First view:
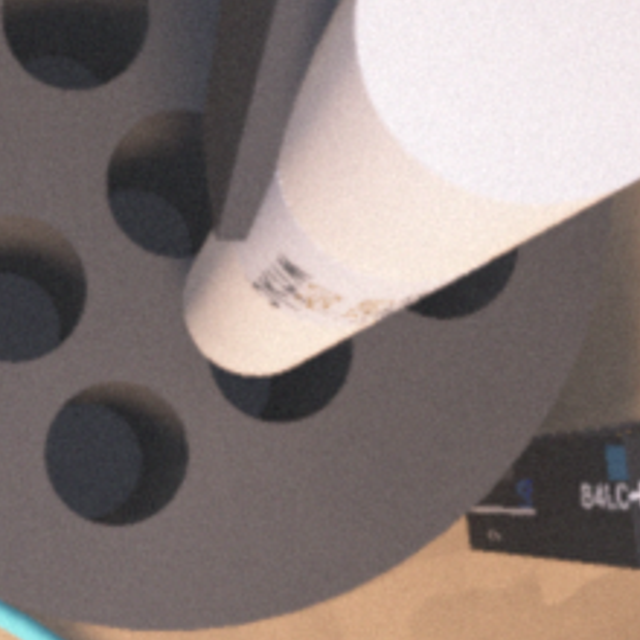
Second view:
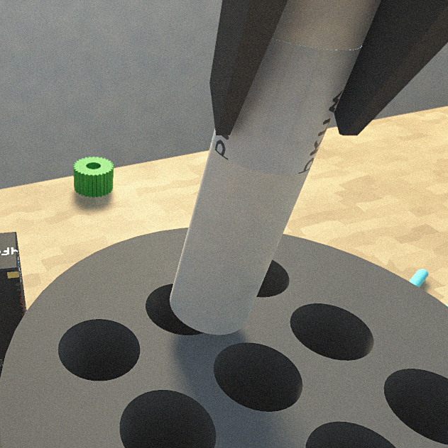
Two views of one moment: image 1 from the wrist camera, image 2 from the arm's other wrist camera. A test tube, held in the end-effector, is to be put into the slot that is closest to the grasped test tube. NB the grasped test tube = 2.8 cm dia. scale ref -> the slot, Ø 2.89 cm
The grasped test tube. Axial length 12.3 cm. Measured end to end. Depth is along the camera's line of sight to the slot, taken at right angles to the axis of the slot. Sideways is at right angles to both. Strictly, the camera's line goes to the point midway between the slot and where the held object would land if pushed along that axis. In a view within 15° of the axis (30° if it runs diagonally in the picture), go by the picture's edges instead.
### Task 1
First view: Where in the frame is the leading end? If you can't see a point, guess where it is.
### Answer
(257, 301)
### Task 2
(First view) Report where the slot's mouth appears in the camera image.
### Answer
(280, 350)
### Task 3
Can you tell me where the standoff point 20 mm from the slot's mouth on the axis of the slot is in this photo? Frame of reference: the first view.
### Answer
(314, 335)
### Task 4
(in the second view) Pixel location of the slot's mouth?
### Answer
(183, 307)
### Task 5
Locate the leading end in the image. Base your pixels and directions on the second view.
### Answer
(207, 308)
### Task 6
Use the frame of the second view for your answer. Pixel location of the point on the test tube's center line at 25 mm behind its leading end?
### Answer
(226, 253)
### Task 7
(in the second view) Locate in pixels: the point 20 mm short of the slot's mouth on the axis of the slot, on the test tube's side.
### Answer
(189, 267)
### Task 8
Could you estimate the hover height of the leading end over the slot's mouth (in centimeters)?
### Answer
0.77
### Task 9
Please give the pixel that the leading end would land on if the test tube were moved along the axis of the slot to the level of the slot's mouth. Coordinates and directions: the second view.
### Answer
(204, 323)
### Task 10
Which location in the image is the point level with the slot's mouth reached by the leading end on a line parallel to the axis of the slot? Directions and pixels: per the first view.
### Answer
(246, 307)
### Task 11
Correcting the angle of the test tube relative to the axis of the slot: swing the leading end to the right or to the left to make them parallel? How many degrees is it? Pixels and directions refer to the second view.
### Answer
6° right
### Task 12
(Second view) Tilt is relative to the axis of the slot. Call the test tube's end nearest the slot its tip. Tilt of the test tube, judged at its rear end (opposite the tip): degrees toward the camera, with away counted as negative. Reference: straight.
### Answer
-2°
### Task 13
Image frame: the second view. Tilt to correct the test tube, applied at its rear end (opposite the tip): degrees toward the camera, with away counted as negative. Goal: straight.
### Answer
2°
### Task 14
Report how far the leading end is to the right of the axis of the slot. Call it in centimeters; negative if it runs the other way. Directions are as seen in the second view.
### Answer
0.88
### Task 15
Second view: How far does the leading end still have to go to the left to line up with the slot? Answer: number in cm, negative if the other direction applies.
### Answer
0.88
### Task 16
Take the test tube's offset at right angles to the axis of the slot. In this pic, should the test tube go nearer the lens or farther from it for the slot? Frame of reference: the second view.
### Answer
Farther
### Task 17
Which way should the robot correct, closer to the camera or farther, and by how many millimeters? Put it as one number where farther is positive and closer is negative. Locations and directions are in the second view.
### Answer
+6.2 mm
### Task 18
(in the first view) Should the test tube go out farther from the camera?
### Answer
Yes
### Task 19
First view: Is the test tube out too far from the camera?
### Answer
No
